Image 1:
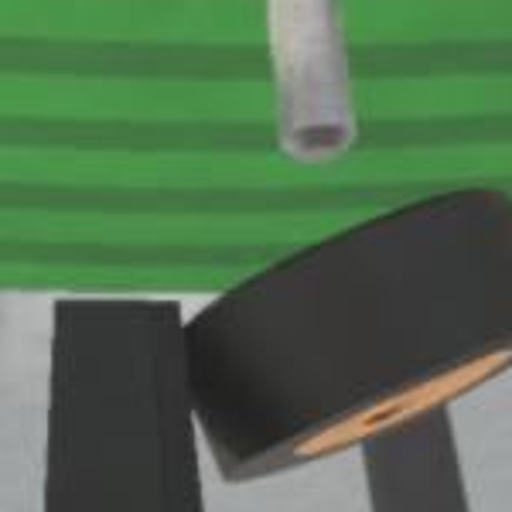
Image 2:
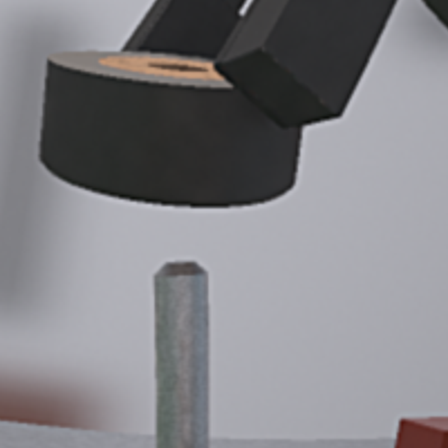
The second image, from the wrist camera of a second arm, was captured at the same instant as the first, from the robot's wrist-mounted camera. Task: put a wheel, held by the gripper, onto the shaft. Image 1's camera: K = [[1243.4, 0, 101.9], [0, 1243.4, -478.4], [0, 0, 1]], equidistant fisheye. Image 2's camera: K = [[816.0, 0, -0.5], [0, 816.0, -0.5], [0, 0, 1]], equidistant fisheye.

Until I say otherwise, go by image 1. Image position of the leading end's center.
[341, 277]
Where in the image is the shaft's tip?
[319, 155]
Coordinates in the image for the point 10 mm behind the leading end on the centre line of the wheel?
[393, 382]
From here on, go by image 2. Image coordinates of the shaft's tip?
[180, 262]
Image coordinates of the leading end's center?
[166, 172]
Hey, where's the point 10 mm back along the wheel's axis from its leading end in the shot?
[176, 86]
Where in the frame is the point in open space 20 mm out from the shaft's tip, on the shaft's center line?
[173, 91]
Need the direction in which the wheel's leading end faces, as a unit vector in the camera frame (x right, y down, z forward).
[-0.08, 1.00, 0.04]
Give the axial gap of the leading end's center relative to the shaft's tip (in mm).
10
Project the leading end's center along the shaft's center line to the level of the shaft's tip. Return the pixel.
[169, 263]
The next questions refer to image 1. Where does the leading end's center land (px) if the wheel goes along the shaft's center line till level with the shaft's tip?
[328, 163]
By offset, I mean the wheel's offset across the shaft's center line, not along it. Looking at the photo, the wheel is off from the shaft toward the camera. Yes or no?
No
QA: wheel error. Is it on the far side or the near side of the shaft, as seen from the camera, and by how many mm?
Far side, 2 mm
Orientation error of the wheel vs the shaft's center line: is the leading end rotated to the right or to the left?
left
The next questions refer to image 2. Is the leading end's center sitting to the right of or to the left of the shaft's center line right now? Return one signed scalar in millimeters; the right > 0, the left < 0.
-1
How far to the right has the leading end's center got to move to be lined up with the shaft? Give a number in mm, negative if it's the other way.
+1
